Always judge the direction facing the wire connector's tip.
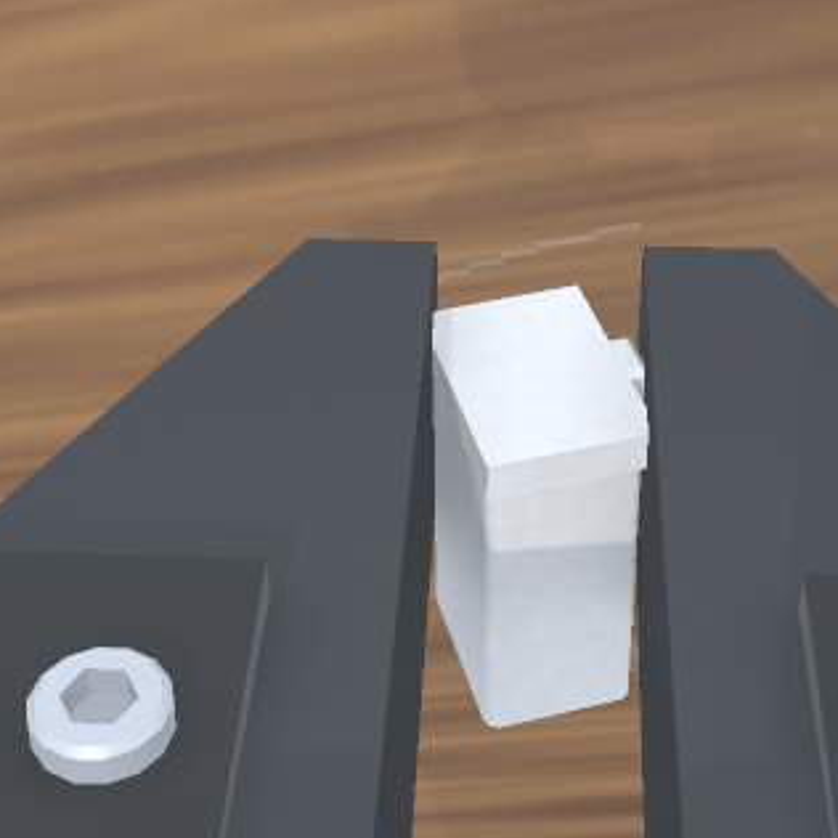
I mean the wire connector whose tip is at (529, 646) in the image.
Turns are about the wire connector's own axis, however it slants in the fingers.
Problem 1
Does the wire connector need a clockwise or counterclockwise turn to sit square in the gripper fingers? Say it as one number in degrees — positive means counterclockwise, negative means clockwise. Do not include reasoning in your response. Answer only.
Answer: 19
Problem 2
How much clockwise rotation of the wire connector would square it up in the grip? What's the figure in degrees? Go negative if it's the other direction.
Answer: -19
